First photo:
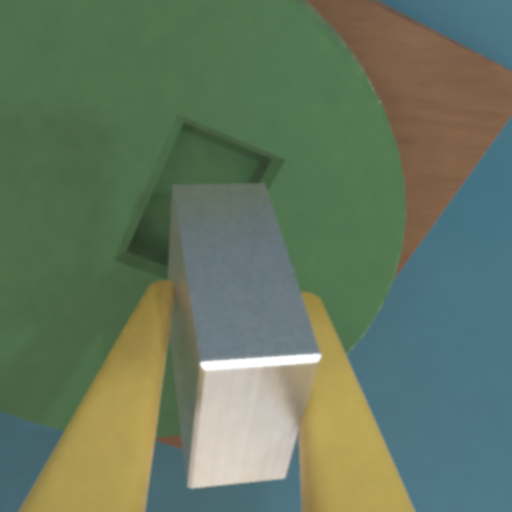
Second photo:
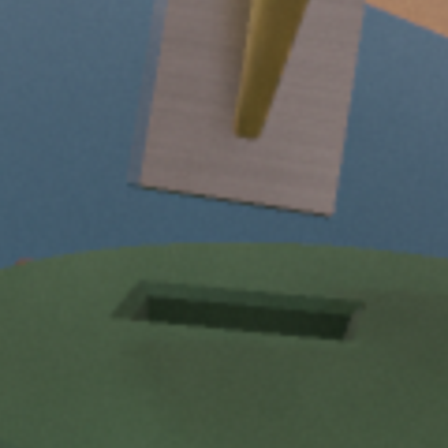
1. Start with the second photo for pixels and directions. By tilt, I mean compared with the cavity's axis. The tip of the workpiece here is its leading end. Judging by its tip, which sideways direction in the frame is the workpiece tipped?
Left
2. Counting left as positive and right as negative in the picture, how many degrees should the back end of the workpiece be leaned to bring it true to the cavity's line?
6°
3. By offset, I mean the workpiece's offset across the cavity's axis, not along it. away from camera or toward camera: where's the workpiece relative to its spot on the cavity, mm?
away from camera, 3.5 mm
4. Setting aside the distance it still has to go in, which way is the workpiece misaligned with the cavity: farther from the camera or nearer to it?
Farther
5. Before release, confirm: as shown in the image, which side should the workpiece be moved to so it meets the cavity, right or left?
Right
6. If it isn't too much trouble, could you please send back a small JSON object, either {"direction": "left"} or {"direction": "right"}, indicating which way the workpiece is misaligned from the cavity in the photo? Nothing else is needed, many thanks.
{"direction": "left"}
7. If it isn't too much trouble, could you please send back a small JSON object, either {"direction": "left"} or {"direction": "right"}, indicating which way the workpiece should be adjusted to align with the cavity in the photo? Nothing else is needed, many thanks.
{"direction": "right"}
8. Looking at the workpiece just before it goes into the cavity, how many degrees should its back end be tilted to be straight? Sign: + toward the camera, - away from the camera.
+12°
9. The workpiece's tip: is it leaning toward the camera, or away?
toward
